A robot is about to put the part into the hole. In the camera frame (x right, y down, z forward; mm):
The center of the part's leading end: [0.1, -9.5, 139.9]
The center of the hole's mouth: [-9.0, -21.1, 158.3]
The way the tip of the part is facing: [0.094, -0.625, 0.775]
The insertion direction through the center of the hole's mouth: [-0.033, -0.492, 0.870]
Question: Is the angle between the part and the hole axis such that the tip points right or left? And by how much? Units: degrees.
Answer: 7° right
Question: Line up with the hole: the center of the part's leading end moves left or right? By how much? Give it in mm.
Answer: 8.4 mm left
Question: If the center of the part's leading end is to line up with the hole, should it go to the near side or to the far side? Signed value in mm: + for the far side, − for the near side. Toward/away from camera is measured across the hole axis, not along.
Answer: -1.1
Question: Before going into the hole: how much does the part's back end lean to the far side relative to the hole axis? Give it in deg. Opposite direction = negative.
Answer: 9
